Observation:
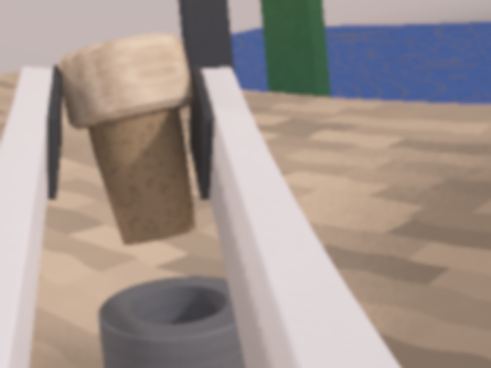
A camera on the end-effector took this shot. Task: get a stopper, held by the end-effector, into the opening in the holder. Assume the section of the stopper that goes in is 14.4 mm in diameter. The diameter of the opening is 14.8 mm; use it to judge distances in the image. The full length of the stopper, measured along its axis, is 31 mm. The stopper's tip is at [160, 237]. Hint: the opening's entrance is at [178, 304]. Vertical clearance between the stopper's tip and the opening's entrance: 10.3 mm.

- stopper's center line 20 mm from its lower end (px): [132, 115]
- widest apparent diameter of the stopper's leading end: 74 px
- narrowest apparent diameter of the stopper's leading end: 5 px
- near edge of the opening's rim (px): [180, 324]
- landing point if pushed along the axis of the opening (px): [165, 295]
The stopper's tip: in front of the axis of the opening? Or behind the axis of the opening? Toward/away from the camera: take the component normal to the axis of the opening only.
behind
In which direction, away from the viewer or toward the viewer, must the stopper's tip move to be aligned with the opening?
toward
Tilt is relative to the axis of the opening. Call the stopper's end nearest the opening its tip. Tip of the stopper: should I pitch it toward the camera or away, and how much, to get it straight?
Away, 16°
